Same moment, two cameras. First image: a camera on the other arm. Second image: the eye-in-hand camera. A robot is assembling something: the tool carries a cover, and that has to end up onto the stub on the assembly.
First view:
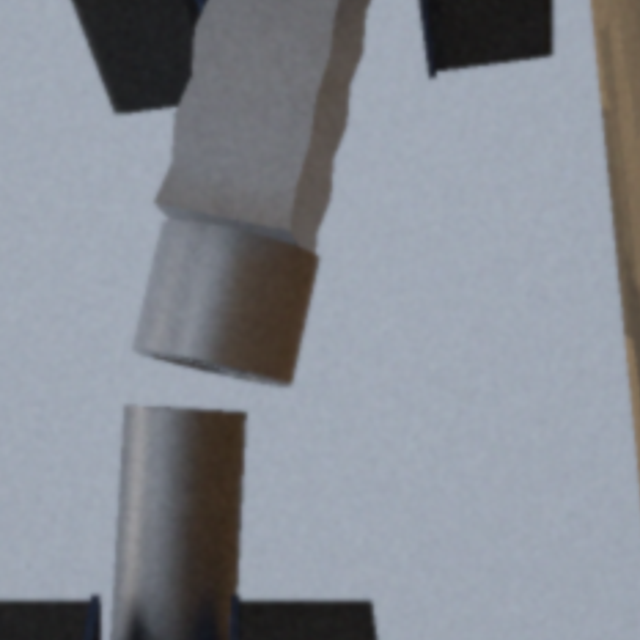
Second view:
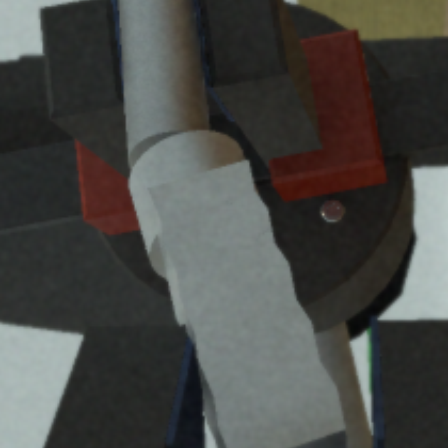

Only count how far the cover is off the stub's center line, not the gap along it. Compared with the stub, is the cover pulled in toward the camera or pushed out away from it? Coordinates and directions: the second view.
Pulled in
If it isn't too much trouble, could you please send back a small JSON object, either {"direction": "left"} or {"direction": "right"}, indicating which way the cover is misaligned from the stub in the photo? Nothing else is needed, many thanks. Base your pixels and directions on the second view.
{"direction": "right"}
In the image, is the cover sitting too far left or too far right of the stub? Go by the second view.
Right
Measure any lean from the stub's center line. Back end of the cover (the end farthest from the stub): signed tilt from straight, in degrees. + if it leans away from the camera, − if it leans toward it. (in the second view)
-4.0°
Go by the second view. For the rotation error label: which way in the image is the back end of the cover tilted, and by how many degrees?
Right, 9.3°
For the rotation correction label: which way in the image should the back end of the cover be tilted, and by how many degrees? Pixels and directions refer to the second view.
Left, 9.3°
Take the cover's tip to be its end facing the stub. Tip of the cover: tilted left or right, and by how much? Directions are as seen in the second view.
Left by 9.3°
